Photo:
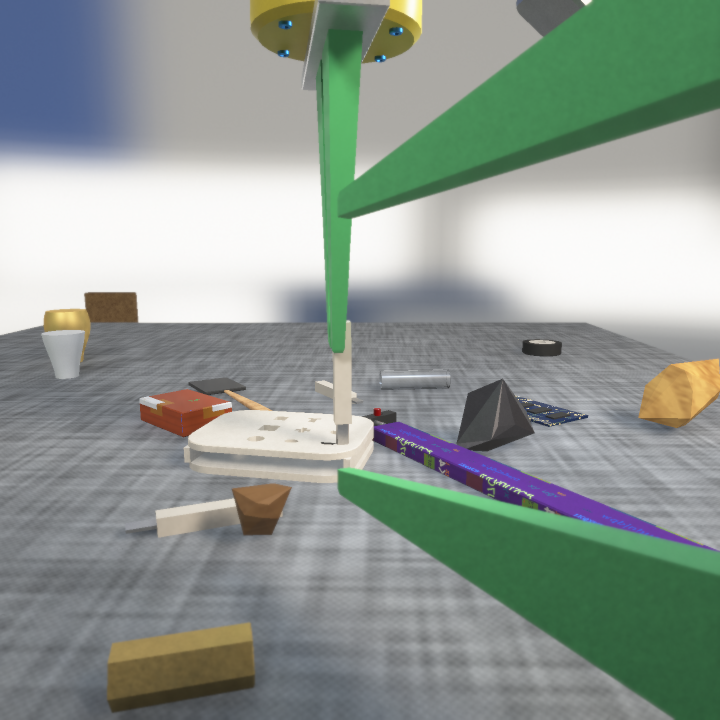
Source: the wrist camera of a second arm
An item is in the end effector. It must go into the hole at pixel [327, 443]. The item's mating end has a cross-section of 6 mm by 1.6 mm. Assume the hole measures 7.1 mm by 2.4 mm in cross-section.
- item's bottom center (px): [342, 444]
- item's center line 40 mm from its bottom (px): [341, 357]
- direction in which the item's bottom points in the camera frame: [0.00, 0.98, 0.18]
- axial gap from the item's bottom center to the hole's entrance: 0.2 mm
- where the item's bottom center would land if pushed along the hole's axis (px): [342, 444]
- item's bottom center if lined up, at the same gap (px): [327, 443]
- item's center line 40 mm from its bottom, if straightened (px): [341, 357]
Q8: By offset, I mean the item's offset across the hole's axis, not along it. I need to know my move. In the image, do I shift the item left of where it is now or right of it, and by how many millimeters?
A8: Left of it, 6.7 mm
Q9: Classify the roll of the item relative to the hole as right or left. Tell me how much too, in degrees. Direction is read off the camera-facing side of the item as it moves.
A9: Hard to tell from this view: somewhere between 1.0° right and 37.0° right. A closer look or another angle would help.
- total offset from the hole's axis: 7.0 mm
